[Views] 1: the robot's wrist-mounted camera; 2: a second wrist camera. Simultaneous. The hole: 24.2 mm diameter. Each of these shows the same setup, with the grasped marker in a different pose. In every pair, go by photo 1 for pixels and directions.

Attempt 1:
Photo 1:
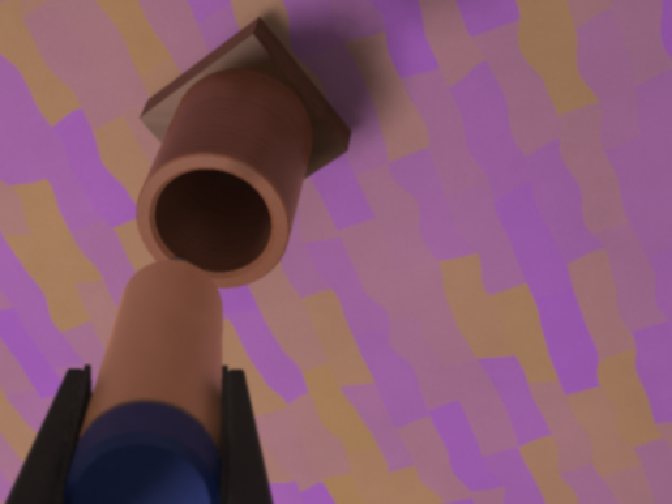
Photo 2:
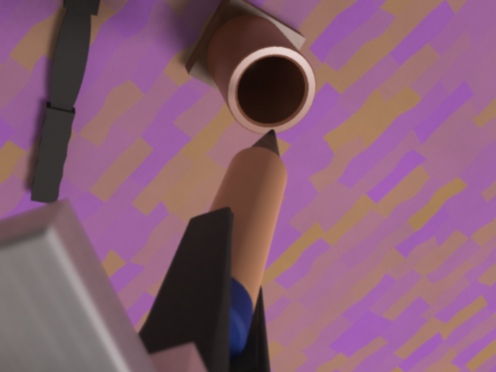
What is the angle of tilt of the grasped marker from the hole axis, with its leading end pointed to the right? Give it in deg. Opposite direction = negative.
-3
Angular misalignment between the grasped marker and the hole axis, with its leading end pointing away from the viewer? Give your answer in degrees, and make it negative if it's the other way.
21
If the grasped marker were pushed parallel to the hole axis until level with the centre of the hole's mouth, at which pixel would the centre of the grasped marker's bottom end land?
(202, 194)
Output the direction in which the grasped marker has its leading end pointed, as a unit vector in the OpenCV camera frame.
[0.00, -0.35, 0.94]

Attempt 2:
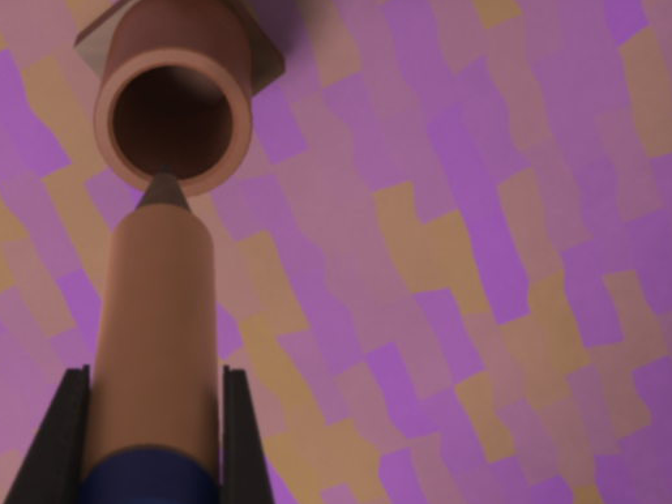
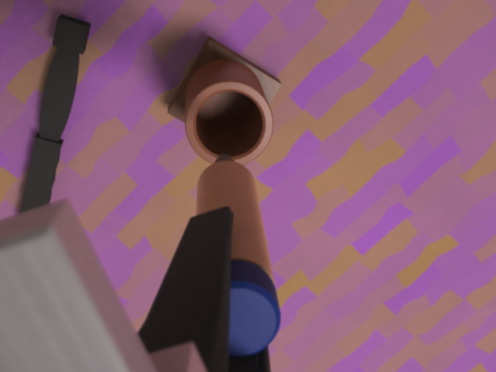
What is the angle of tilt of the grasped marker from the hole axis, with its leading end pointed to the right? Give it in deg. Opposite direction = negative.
-2
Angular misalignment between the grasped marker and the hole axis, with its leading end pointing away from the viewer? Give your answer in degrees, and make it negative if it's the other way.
1
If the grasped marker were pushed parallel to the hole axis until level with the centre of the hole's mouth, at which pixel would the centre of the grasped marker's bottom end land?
(172, 108)
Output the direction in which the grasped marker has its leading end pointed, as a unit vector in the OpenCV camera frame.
[-0.02, -0.55, 0.83]

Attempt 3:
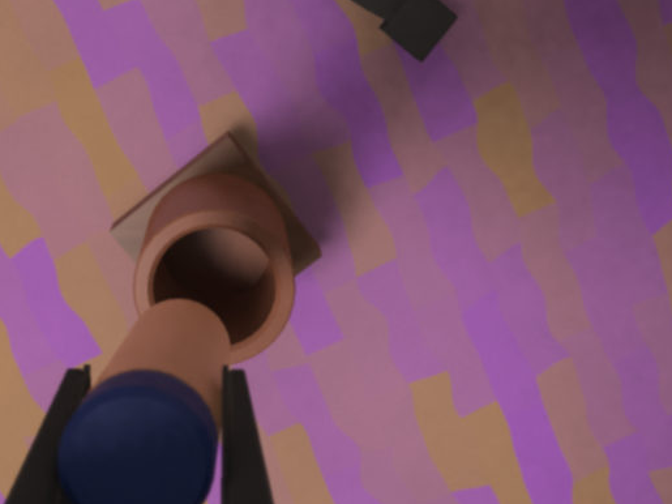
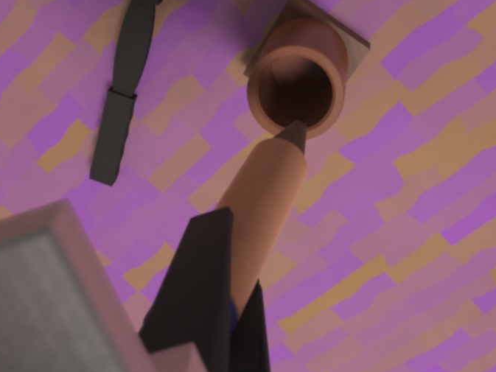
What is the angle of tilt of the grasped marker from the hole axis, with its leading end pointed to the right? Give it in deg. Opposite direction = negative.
2
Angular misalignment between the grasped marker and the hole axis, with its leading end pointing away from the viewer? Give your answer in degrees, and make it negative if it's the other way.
9
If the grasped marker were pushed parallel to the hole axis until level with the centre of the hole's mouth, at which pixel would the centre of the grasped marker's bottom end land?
(191, 304)
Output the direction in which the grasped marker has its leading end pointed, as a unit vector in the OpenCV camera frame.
[0.03, -0.21, 0.98]
